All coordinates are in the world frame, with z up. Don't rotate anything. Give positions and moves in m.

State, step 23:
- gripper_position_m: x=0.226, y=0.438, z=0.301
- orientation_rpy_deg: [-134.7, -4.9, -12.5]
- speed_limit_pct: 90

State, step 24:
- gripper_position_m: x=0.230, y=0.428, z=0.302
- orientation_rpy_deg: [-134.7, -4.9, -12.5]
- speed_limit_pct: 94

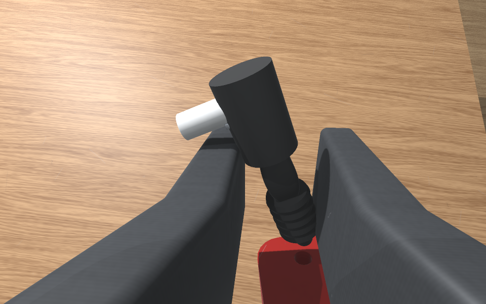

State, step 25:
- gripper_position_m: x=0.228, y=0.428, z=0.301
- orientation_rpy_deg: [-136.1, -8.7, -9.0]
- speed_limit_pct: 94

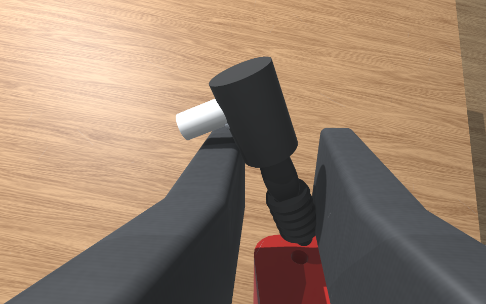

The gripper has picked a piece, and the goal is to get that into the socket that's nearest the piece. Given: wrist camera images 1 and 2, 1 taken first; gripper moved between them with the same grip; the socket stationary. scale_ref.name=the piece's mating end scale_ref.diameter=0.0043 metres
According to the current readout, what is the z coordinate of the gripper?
0.301 m

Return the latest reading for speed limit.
94%
